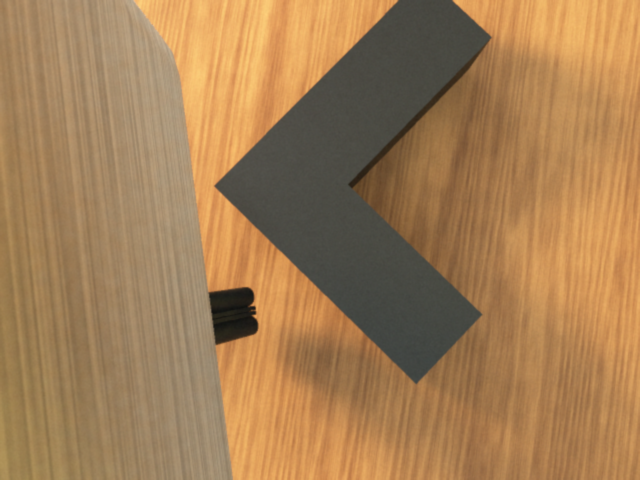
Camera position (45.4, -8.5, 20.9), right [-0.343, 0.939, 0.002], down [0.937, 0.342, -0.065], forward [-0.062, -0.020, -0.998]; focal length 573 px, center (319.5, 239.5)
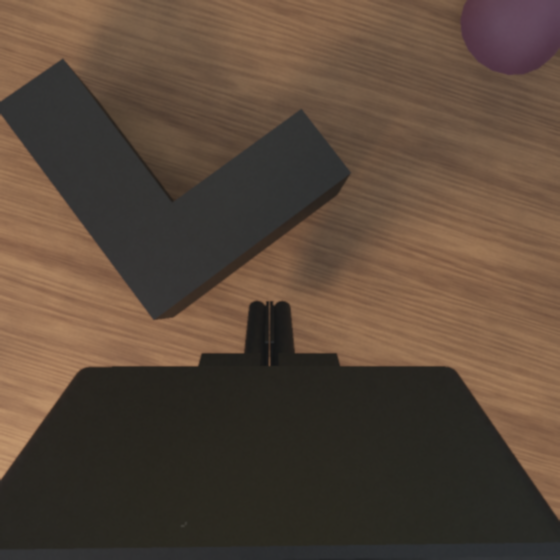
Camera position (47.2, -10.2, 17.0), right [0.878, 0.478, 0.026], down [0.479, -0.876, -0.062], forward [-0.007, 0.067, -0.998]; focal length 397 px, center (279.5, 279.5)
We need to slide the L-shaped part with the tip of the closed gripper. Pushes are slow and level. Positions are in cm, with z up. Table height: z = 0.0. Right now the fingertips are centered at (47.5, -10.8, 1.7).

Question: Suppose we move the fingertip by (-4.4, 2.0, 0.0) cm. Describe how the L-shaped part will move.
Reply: It slides along with almost no turn.
